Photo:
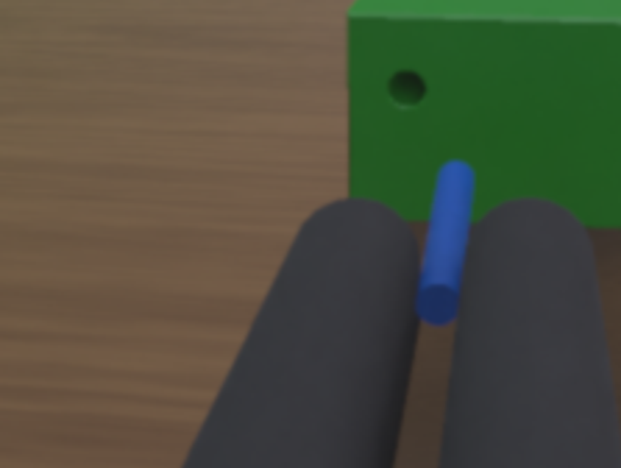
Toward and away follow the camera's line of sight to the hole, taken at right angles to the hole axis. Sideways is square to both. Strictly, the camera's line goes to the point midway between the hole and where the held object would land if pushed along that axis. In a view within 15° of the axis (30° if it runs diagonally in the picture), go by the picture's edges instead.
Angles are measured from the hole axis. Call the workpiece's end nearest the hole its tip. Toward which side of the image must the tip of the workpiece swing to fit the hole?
Right

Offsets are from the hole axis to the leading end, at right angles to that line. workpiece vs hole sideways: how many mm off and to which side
10 mm, right

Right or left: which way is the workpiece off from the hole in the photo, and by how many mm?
Right, 10 mm

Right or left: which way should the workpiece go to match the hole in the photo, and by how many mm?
Left, 10 mm

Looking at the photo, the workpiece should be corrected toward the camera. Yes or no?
Yes
